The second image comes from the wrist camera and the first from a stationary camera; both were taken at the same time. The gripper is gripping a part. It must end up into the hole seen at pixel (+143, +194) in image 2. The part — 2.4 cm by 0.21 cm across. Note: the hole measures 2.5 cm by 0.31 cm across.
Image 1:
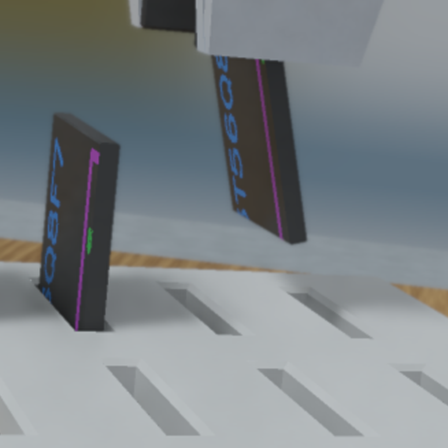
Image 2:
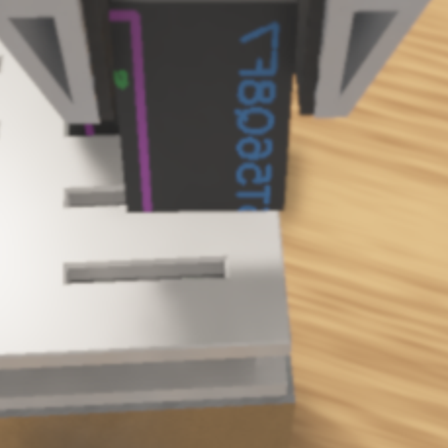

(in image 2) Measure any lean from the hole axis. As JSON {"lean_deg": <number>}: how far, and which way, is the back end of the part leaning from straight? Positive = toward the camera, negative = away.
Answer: {"lean_deg": -13.6}
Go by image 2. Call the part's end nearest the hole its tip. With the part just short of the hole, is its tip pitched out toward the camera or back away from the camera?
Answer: Out toward the camera
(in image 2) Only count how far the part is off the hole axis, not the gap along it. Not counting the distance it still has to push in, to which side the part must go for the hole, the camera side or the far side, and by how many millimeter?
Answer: To the far side, 10.1 mm.
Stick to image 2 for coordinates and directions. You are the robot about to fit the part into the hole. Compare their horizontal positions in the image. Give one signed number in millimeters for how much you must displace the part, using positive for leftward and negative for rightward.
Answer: +9.5 mm
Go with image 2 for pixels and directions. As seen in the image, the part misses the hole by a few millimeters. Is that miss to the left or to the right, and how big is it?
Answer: To the right, 9.5 mm
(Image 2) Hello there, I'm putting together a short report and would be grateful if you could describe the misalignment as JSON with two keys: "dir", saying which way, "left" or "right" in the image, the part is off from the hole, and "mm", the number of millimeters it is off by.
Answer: {"dir": "right", "mm": 9.5}
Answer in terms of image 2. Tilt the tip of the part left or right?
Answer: Right
